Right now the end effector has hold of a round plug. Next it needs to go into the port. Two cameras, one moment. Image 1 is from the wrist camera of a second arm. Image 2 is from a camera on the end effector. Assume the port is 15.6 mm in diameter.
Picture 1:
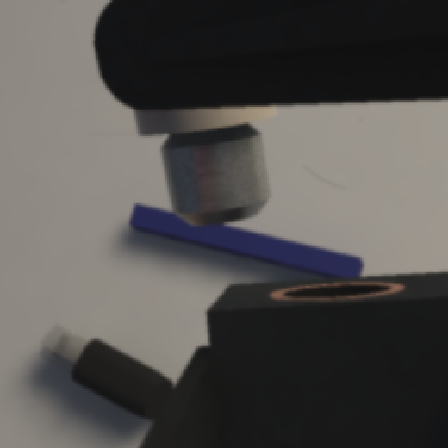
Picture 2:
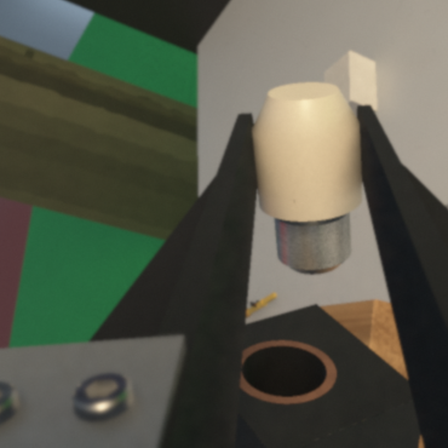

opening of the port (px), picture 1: (336,291)
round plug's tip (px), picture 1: (224,218)
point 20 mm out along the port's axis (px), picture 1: (327,144)
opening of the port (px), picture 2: (284,370)
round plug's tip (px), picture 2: (315,262)
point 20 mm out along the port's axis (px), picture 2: (291,272)
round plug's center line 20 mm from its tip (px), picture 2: (308,171)
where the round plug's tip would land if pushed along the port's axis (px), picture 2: (311,305)
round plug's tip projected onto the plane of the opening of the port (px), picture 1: (230,285)

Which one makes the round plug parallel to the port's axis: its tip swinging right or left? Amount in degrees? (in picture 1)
5 degrees left

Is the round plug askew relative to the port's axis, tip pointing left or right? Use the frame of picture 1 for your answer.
right

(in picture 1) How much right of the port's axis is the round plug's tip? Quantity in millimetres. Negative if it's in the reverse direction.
-15.7

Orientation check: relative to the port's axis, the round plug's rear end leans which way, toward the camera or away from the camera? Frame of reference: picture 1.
toward

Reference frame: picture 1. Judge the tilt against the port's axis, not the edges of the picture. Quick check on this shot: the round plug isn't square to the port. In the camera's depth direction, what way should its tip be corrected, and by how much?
Toward the camera, 6°

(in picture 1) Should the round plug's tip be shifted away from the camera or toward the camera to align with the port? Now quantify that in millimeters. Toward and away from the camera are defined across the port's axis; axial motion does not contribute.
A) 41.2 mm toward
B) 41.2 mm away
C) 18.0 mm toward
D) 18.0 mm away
C

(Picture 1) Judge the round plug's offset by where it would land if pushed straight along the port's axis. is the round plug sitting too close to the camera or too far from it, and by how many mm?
too far from the camera, 18.0 mm
